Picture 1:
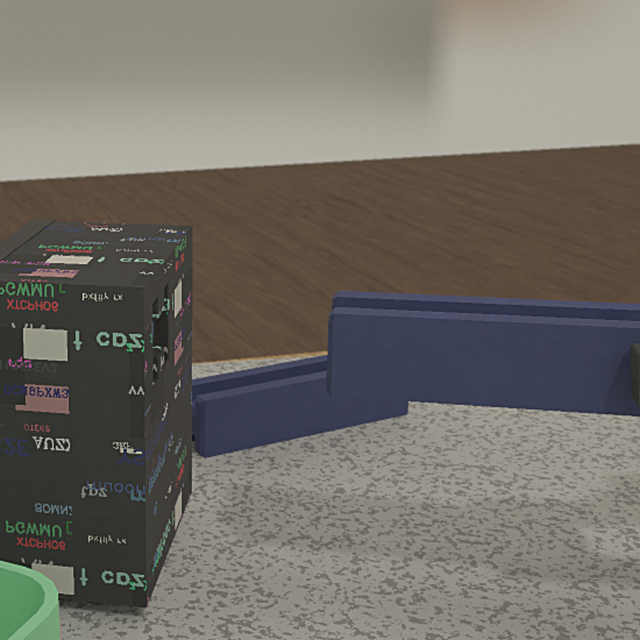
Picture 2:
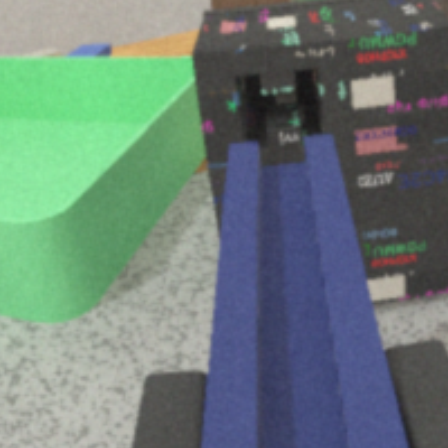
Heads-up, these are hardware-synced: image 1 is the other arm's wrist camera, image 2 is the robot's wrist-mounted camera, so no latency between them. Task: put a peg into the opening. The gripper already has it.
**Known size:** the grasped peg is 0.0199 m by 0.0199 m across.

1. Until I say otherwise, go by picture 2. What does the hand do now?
It's lined up and straight, so slide it straight in.
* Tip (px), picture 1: (329, 342)
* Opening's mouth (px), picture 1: (161, 333)
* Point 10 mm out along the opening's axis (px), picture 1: (201, 335)
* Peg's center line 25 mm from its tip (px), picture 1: (439, 348)
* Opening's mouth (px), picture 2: (281, 111)
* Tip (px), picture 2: (285, 181)
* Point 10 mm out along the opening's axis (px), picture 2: (282, 125)
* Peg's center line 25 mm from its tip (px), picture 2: (290, 246)
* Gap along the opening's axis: 40 mm
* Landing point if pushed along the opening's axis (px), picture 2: (280, 110)
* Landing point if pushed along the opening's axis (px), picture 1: (161, 333)
